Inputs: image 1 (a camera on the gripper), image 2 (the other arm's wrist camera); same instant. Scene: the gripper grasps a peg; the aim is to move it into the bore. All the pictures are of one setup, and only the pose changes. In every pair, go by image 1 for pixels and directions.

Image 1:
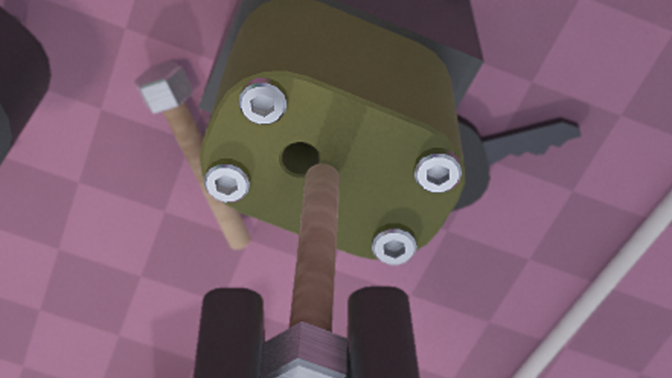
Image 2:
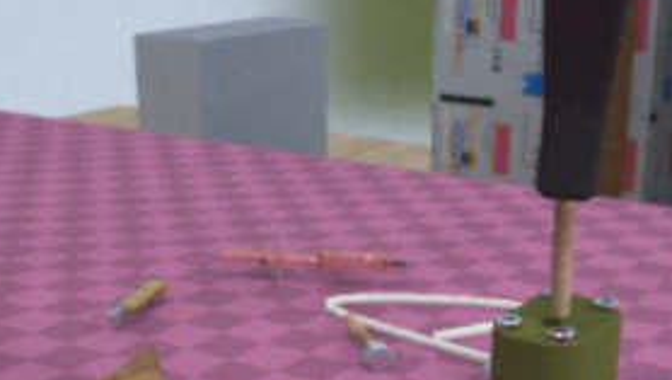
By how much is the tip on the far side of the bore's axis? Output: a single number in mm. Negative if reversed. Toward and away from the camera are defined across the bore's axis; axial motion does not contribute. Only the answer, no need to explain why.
+1.9
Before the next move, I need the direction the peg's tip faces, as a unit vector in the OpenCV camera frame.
[0.06, -0.49, 0.87]

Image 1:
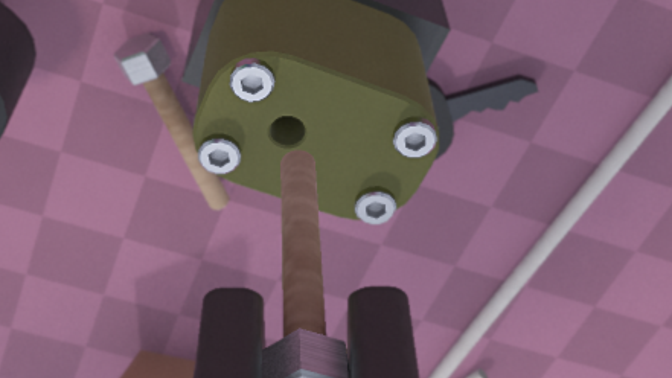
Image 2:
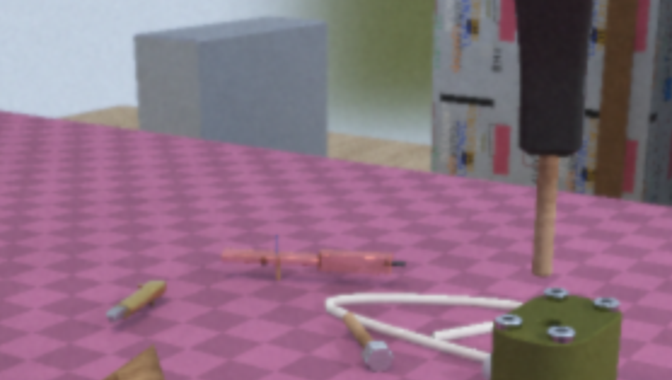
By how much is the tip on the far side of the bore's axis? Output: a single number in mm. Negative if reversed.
-2.7
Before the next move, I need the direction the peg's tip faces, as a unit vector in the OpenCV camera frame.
[-0.03, -0.56, 0.83]

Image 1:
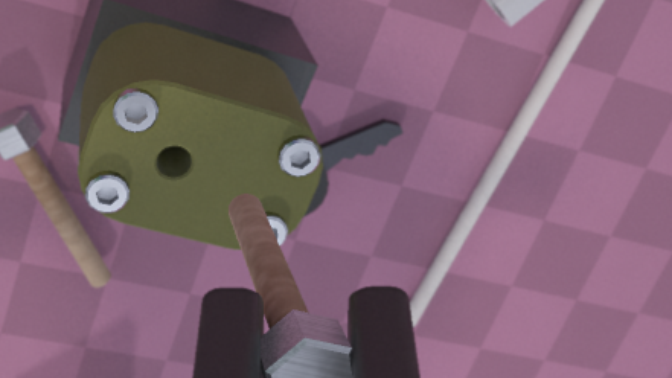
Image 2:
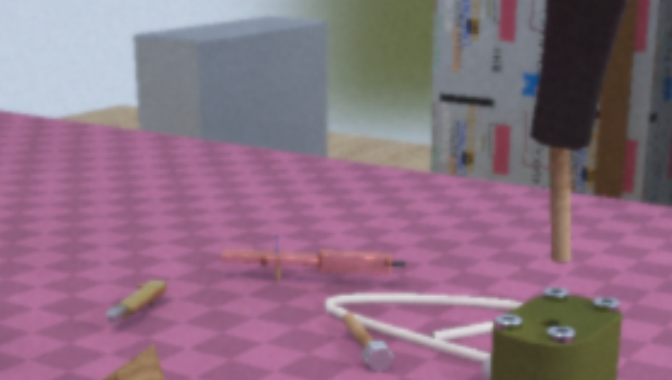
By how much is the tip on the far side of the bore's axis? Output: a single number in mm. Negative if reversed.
+2.8
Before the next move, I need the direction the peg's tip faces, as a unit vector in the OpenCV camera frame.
[-0.22, -0.34, 0.91]

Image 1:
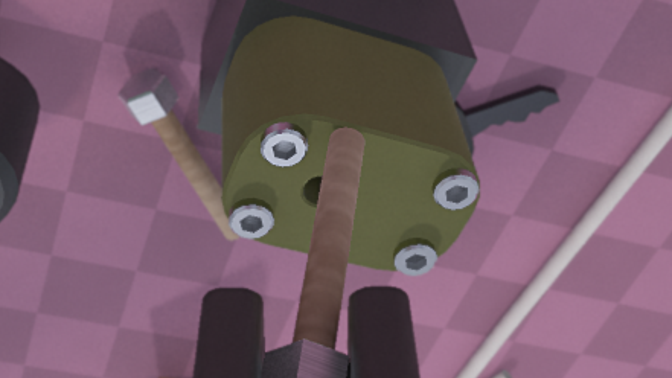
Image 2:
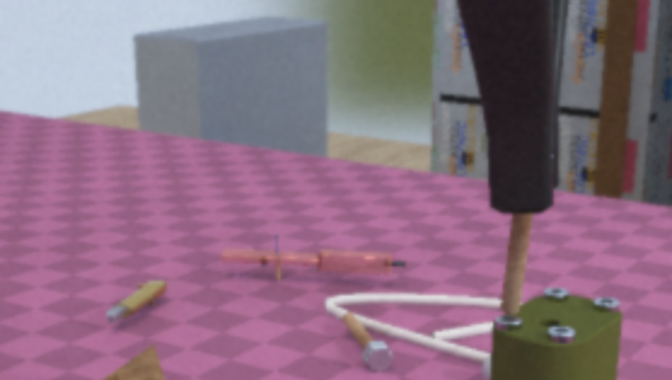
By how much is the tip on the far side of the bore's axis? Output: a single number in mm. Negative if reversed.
-9.9
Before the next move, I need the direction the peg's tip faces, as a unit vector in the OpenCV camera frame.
[0.14, -0.67, 0.73]

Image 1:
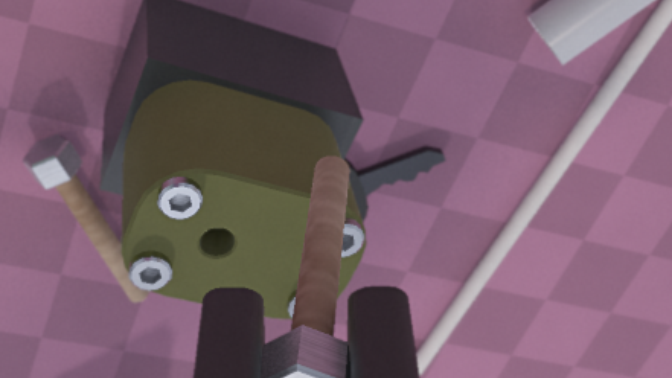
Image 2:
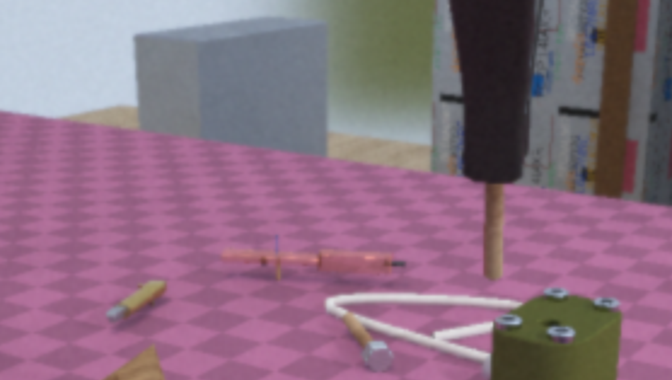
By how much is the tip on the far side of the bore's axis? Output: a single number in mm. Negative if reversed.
-13.6
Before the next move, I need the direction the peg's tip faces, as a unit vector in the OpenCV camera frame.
[0.09, -0.53, 0.84]

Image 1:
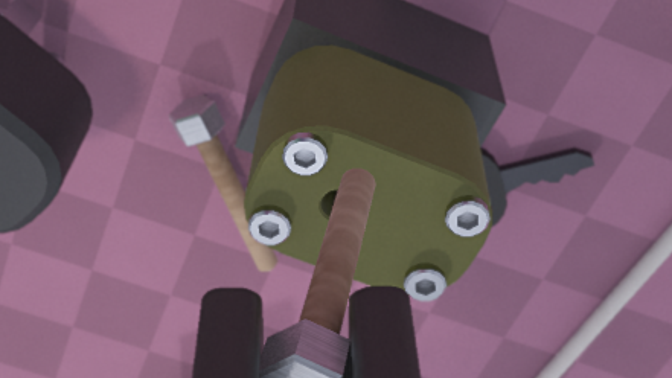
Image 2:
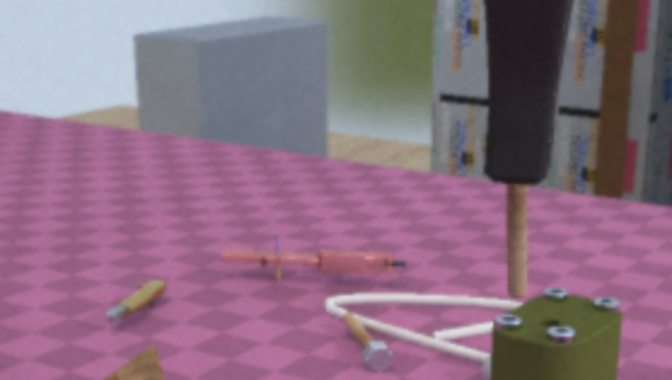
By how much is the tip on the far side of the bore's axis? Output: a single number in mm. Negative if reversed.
-8.5
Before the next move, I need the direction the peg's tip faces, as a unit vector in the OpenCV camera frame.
[0.19, -0.47, 0.86]
